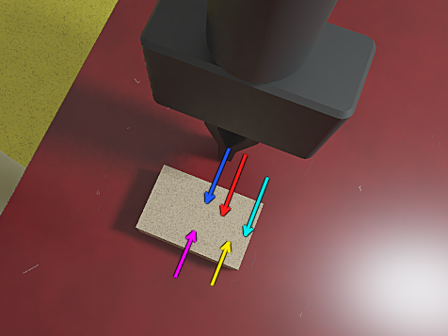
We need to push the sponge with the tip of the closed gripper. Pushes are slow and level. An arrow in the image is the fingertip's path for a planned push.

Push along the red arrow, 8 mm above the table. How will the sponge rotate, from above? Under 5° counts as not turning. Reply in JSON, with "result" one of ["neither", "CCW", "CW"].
{"result": "CW"}

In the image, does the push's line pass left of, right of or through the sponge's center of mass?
Right of it

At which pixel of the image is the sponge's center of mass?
[199, 218]

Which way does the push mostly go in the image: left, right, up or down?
down

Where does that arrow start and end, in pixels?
From [245, 155] to [222, 214]
